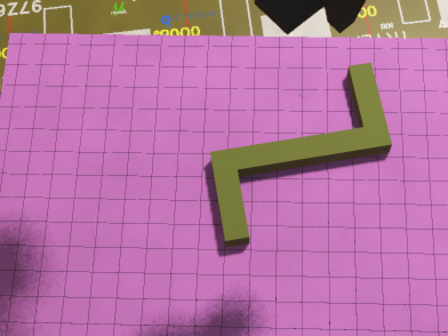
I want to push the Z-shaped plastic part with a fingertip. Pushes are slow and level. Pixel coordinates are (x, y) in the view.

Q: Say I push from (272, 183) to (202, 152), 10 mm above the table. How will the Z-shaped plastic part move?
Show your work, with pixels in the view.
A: In the view, it goes mostly left.
The center of mass is at (300, 152).
The push's line passes below the center of mass.
Pushing left, below the center of mass, turns it clockwise.
Answer: It slides, and turns clockwise by about 20° (seen from above).
